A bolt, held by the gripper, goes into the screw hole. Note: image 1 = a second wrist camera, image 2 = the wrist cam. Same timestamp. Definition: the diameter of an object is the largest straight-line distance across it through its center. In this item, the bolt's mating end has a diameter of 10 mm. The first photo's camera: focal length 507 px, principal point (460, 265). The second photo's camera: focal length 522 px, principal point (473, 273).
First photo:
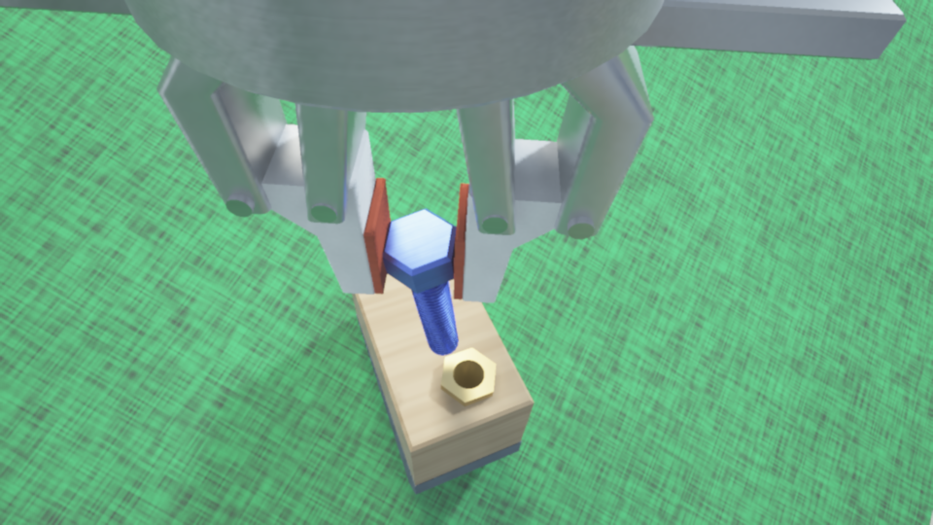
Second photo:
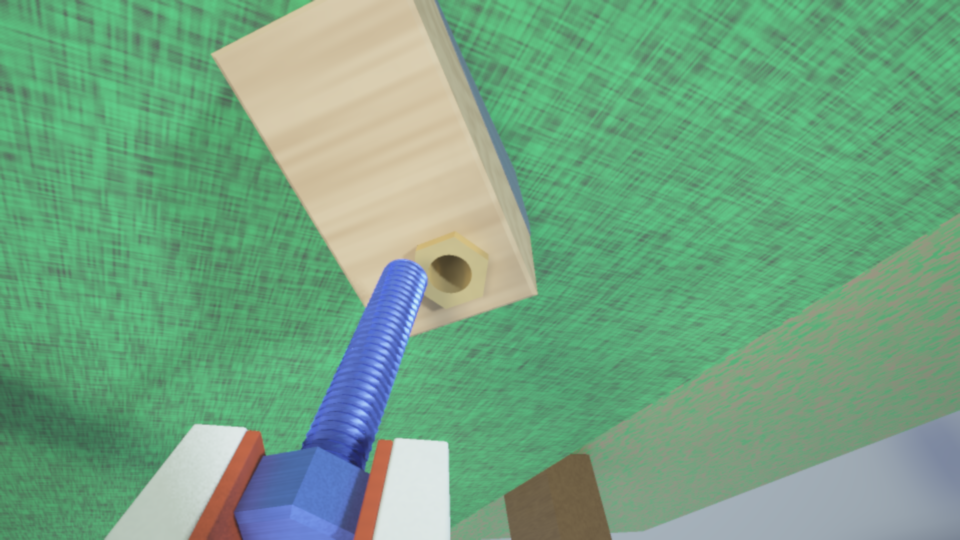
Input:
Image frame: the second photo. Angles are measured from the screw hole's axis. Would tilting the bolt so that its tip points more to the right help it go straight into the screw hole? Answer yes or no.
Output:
no

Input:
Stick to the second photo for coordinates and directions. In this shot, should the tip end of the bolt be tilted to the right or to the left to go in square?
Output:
It should be tilted to the left.

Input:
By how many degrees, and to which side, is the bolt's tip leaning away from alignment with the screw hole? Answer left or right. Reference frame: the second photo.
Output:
3 degrees, right

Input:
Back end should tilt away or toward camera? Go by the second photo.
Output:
toward

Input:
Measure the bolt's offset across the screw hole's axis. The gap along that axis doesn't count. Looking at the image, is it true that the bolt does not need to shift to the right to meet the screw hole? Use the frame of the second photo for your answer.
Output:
No

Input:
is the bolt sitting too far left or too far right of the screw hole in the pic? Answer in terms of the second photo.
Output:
too far left

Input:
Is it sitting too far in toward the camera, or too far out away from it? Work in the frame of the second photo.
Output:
Too far in toward the camera

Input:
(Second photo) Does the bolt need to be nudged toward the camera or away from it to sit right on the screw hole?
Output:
Away from it

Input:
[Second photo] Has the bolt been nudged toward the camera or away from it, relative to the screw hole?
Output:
Toward it
